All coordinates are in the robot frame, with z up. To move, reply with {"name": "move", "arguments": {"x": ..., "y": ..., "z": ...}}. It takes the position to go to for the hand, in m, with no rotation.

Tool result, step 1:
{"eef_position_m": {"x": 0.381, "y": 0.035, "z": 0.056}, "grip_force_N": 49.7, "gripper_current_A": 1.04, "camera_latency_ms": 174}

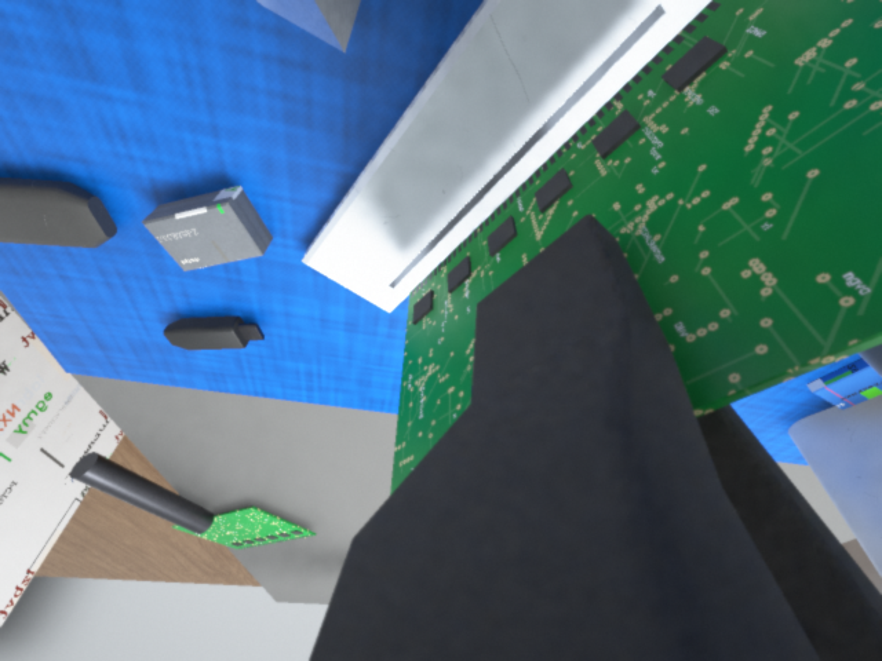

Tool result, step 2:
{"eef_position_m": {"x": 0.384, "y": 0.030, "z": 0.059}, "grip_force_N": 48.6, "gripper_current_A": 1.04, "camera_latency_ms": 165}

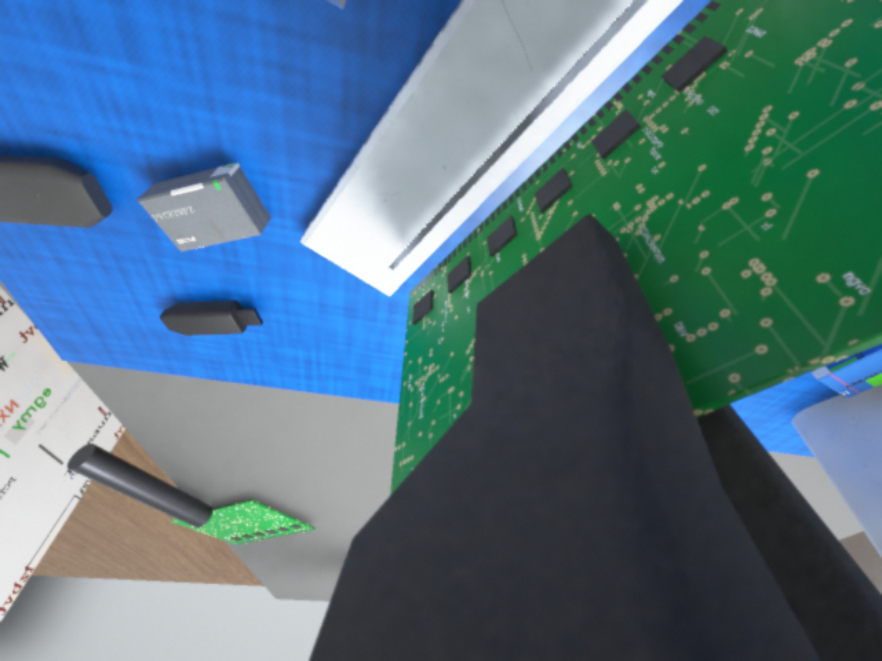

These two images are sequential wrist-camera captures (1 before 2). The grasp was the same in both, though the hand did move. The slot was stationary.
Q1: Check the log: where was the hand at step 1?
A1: {"x": 0.381, "y": 0.035, "z": 0.056}
